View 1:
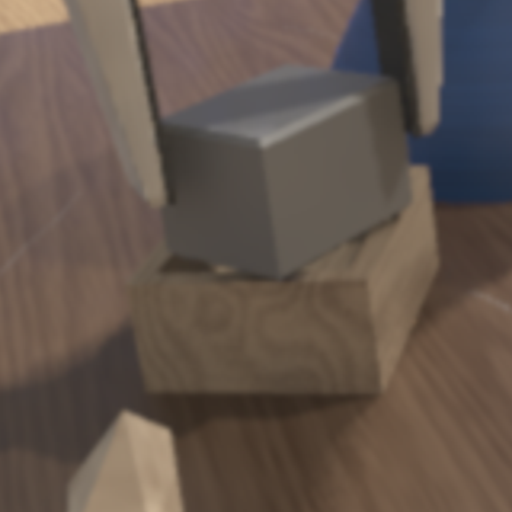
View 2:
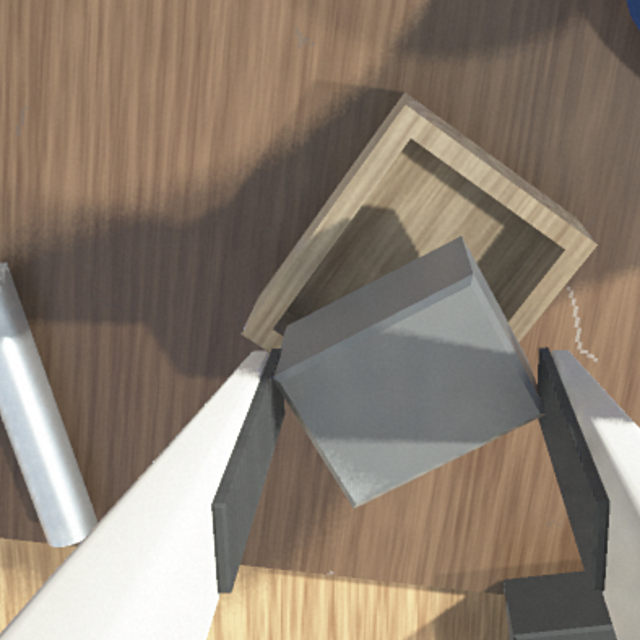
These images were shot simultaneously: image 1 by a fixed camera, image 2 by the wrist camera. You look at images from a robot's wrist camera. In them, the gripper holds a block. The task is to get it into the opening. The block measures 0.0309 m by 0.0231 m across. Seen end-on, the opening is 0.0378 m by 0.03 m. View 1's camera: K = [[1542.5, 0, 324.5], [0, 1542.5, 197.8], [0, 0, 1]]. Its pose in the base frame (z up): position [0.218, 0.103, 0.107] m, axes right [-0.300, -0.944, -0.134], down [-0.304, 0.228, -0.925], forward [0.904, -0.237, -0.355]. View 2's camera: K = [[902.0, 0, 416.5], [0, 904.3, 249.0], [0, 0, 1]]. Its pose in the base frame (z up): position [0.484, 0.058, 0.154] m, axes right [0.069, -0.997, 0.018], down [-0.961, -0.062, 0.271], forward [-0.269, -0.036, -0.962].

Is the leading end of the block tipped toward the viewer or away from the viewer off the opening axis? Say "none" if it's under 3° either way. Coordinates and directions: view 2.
none

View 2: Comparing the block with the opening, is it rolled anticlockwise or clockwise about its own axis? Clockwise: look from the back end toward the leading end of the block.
clockwise

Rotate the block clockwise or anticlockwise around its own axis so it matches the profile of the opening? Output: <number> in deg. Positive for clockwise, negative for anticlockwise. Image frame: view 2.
-26

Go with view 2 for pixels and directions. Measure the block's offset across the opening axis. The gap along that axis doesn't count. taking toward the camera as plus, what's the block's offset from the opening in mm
-8.0 mm

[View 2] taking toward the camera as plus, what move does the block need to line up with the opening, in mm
+8.0 mm

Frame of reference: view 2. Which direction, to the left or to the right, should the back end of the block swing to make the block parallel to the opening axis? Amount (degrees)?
1° left

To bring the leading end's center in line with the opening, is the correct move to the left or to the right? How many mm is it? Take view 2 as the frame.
1.8 mm right

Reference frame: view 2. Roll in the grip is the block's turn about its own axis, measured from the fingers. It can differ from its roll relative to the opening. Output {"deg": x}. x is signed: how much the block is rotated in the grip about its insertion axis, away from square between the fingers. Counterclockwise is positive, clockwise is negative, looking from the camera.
{"deg": 28}

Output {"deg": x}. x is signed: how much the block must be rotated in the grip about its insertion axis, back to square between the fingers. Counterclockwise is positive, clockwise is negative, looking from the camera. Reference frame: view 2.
{"deg": -28}
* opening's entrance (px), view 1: [285, 221]
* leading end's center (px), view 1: [292, 232]
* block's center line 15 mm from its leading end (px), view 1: [279, 139]
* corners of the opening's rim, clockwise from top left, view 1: [231, 180], [401, 174], [348, 269], [155, 273]
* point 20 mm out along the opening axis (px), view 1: [266, 101]
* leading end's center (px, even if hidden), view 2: [408, 340]
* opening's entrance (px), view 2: [417, 289]
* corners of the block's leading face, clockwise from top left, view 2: [295, 326], [458, 242], [518, 354], [360, 433]
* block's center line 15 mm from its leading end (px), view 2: [410, 379]
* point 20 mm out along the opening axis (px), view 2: [420, 335]
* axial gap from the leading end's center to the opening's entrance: 1.3 mm
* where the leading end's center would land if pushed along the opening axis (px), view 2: [408, 337]
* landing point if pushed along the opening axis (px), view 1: [293, 239]
